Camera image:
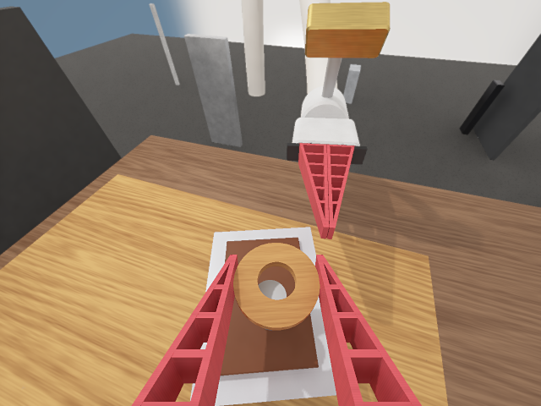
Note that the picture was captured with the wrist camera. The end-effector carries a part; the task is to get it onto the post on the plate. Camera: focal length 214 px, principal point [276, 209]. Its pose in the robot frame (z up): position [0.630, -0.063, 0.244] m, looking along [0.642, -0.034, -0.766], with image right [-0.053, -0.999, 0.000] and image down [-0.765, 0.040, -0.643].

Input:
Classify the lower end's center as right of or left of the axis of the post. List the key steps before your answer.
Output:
Lower end at [276, 283], post at [269, 296]
Gap along the axis ≈ 7.6 mm
Pushed straight on, it lands at [276, 288]
Its miss has a component of 7.1 px right
Scale that way ≈ 1.64 px/mm
Offset = 7.1 / 1.64 = 4.3 mm
Answer: Right
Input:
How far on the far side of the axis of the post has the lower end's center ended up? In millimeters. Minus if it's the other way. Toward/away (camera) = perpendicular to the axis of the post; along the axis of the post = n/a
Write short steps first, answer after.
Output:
Lower end at [276, 283], post at [269, 296]
Gap along the axis ≈ 7.6 mm
Pushed straight on, it lands at [276, 288]
Its miss has a component of 7.8 px away from the camera
Scale that way ≈ 1.66 px/mm
Offset = 7.8 / 1.66 = 4.7 mm
Answer: 4.7
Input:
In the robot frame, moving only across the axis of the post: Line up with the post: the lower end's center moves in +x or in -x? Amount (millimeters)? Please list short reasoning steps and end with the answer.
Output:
Move right ≈ -4.4 mm, along [0.00, -1.00, 0.00]
Move away from the camera ≈ -4.7 mm, along [1.00, 0.00, 0.00]
x: -4.4 × 0.0 + -4.7 × 1.0 = -4.7 mm
Answer: -x, 4.7 mm
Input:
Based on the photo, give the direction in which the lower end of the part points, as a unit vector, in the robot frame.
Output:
[-0.01, 0.04, -1.00]
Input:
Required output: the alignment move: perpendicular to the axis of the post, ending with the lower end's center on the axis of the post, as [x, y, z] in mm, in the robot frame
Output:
[-4.7, 4.4, 0.0]
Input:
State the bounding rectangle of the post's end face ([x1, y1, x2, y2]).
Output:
[252, 279, 286, 314]
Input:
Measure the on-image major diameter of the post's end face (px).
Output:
35 px
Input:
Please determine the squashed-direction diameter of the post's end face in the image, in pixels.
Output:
34 px
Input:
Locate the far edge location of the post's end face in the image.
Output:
[269, 279]
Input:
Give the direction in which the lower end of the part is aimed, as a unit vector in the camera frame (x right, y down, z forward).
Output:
[-0.04, 0.65, 0.76]
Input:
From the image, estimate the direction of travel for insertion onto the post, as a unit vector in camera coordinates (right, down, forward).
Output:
[0.00, 0.64, 0.77]
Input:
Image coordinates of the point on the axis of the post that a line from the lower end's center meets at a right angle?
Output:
[269, 292]
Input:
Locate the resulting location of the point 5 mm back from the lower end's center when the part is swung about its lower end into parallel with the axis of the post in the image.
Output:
[276, 280]
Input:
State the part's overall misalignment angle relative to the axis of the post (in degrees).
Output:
2 deg
